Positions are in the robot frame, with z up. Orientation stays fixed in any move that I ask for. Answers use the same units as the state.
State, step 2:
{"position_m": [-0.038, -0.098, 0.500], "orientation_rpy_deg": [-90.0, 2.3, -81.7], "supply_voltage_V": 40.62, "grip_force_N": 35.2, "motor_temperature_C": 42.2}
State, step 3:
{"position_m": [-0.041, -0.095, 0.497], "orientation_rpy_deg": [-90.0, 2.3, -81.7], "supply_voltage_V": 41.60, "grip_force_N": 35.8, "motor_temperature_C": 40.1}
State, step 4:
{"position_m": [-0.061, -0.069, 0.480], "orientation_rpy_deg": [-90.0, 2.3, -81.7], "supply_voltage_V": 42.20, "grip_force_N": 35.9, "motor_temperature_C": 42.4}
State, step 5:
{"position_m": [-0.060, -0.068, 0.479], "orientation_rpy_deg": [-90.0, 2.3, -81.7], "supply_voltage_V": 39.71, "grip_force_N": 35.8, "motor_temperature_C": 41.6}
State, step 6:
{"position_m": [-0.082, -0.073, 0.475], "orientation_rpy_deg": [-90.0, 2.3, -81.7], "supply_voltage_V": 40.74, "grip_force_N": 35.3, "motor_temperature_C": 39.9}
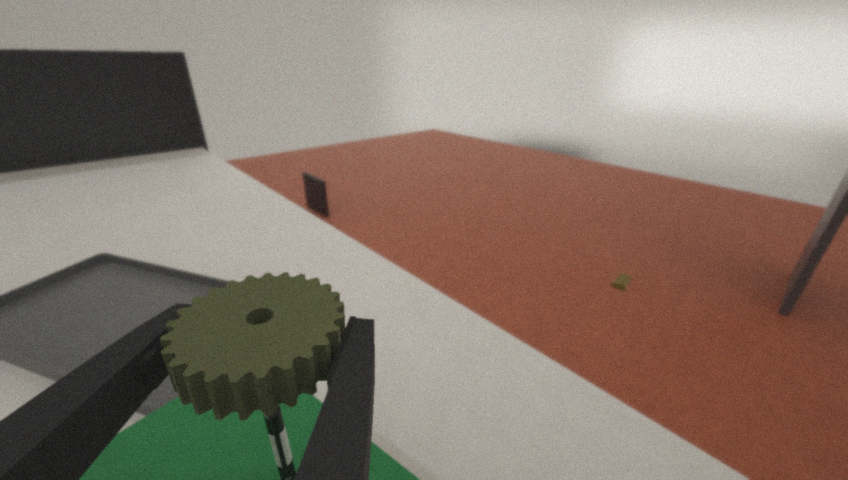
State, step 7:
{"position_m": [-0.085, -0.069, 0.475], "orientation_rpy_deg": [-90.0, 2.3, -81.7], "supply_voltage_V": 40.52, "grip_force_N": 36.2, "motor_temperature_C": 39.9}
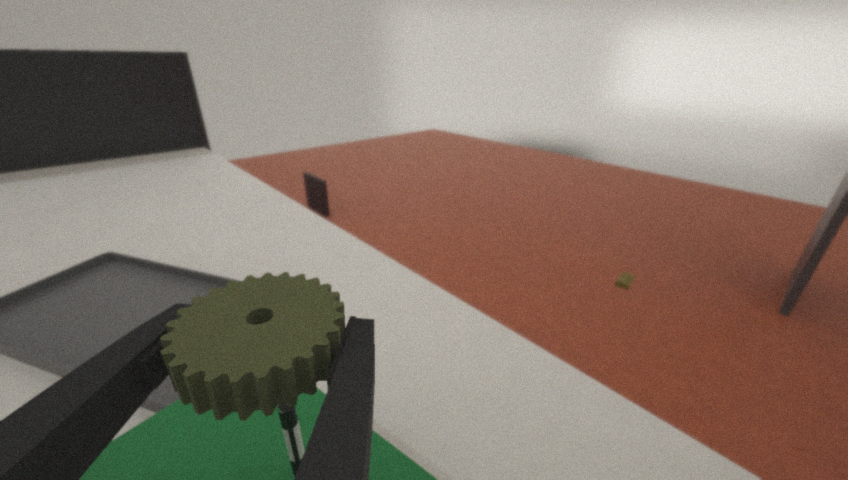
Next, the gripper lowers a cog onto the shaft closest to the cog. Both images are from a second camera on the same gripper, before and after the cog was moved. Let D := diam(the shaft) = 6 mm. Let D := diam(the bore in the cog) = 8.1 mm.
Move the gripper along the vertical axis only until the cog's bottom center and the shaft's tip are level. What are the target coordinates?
[-0.085, -0.069, 0.447]
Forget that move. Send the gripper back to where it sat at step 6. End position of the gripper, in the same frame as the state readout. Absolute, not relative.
[-0.082, -0.073, 0.475]
